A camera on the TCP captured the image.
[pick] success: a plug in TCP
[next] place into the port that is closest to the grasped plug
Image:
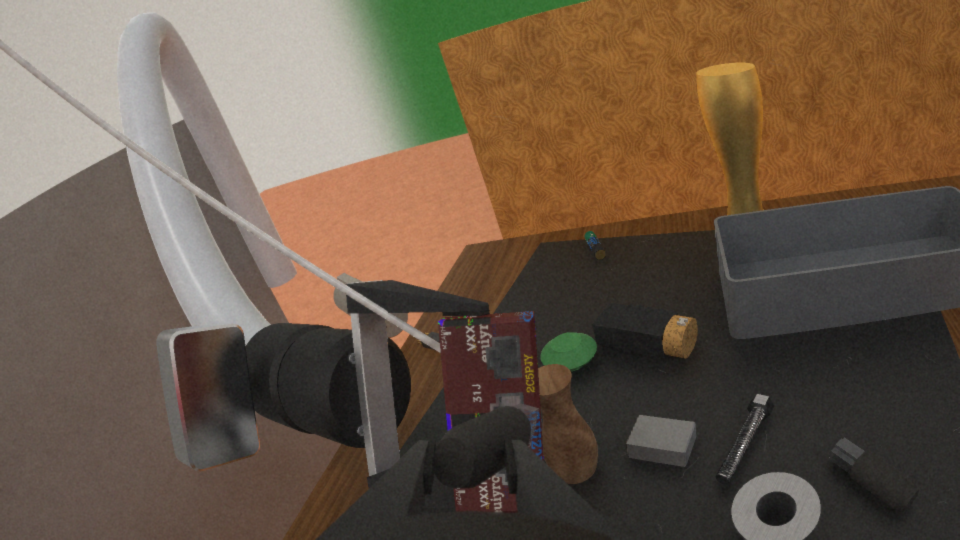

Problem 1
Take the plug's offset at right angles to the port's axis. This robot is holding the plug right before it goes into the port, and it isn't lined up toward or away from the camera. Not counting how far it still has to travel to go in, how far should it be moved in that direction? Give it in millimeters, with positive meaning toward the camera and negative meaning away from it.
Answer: -1 mm
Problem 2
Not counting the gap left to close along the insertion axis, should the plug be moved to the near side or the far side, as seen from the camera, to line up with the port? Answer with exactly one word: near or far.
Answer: far
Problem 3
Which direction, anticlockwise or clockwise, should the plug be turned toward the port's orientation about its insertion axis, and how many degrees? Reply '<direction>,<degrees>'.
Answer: anticlockwise,15
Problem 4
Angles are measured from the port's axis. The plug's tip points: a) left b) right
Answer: b
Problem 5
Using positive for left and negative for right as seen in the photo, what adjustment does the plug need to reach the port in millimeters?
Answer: +5 mm
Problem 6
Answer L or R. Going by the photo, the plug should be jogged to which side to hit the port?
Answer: L
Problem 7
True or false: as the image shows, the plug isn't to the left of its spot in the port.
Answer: True
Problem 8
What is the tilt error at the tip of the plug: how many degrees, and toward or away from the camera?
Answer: 3° away from the camera
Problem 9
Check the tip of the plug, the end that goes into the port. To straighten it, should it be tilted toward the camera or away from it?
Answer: Toward the camera
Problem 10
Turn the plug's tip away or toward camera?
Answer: toward
